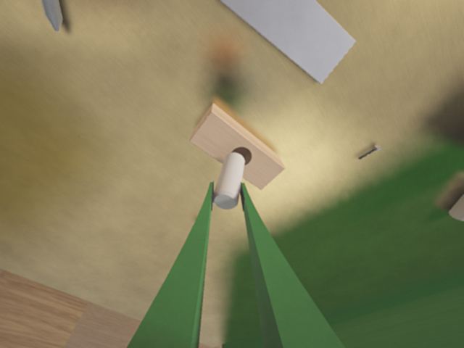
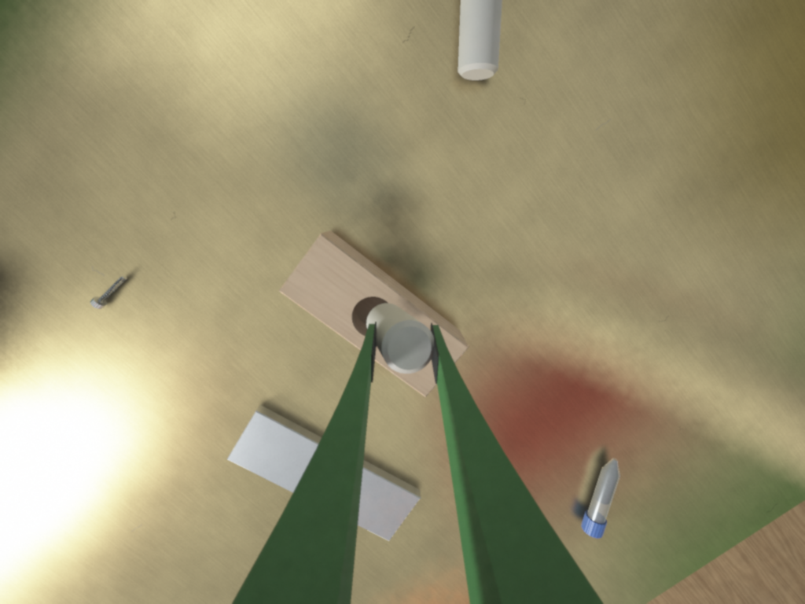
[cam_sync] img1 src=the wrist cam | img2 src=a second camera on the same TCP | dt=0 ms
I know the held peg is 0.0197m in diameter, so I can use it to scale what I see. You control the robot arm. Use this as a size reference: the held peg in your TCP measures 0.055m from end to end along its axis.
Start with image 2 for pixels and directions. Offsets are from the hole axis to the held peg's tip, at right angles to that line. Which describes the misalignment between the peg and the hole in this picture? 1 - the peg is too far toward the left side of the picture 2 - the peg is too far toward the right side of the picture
2
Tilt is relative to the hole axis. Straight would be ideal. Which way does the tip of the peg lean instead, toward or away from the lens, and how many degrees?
Away from the lens, 8°
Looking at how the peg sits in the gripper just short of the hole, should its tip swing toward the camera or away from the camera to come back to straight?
Its tip should swing 8° toward the camera.
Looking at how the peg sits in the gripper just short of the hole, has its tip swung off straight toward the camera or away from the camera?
Its tip has swung 8° away from the camera.
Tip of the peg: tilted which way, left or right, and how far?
9° to the left
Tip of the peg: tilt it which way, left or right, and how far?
9° to the right
